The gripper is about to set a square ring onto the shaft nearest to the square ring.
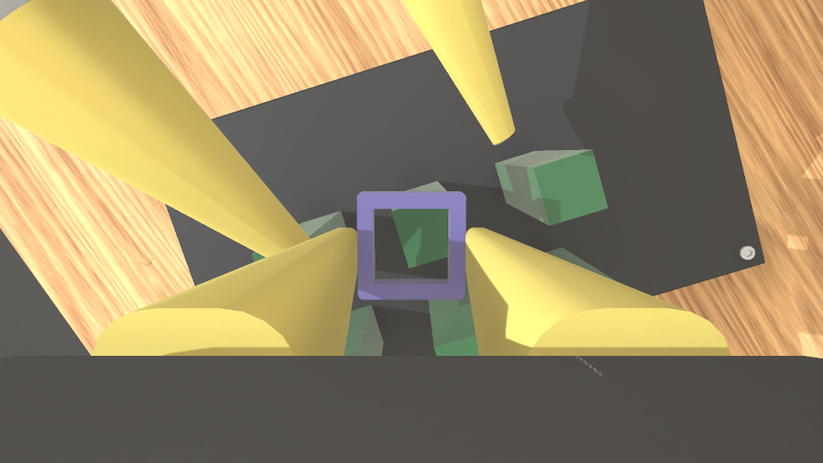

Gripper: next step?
Roll the square ring 17 deg counterclockwise, as seen from its tail end. Shift the square ring 4 mm right and 1 mm up in the image. Then guide it straight on.
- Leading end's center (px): (411, 242)
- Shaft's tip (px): (429, 231)
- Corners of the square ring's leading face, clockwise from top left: (359, 191), (463, 191), (462, 293), (360, 293)
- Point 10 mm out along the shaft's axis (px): (430, 237)
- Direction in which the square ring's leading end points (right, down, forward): [0.00, -0.13, 0.99]
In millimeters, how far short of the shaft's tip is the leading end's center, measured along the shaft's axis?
Unclear when looking along the axis: roughly 0 to 12 mm. A look from the side would settle it.
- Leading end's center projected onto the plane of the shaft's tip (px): (411, 237)
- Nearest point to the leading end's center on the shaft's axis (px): (430, 235)
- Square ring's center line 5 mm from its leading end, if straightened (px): (411, 246)
